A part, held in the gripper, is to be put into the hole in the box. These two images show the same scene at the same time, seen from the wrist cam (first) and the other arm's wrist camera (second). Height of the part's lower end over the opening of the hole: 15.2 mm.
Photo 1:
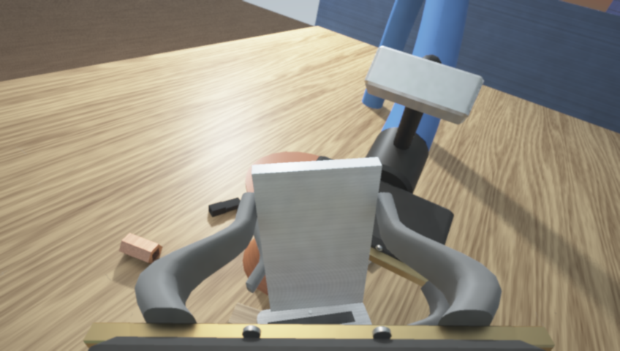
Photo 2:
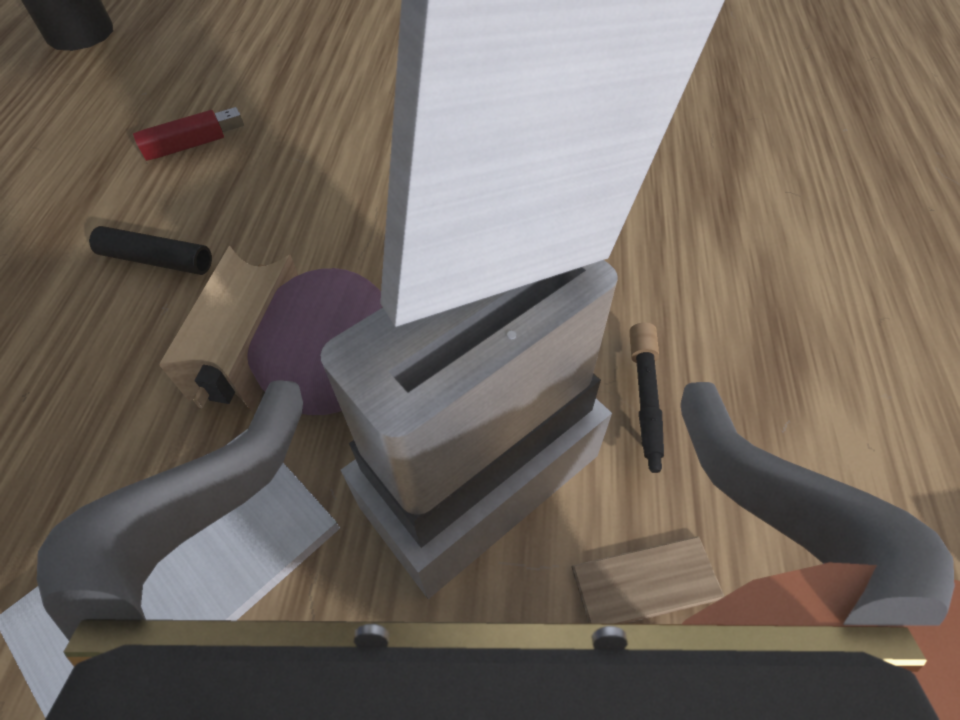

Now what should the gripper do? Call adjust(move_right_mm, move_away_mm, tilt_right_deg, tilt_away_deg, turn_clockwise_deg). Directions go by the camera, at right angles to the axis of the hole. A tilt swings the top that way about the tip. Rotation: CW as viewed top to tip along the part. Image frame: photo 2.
adjust(-2.1, 2.1, -11, -5, -9)
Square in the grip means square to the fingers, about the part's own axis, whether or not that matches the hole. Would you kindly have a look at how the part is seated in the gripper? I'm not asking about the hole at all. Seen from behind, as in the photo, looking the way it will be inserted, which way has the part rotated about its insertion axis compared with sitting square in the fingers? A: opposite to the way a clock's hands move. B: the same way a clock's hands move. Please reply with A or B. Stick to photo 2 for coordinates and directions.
A
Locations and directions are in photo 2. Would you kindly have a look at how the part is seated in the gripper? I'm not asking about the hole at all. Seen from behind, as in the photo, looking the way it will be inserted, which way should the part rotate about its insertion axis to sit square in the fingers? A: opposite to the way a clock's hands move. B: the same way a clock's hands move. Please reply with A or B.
B
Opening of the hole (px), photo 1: (312, 322)
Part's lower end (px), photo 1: (316, 302)
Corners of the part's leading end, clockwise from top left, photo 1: (270, 302), (360, 293), (362, 302), (270, 312)
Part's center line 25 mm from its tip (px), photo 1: (316, 273)
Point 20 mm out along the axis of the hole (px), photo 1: (320, 302)
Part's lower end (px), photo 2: (503, 279)
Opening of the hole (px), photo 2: (492, 317)
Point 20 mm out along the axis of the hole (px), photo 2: (492, 254)
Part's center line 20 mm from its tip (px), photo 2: (526, 197)
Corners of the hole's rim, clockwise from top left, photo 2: (388, 371), (565, 253), (586, 270), (407, 393)
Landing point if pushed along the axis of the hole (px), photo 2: (502, 325)
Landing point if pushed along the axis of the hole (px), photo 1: (311, 317)
